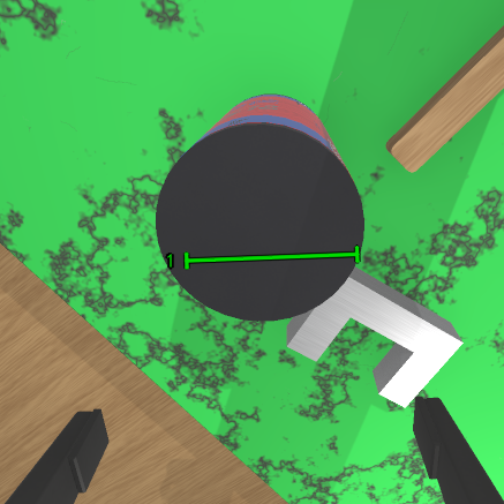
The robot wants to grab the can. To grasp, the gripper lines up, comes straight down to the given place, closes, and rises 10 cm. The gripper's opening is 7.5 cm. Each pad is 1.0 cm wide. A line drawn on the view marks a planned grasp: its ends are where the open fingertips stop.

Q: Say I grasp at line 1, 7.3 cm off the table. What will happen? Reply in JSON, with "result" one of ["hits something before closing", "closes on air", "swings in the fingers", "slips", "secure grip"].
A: {"result": "slips"}
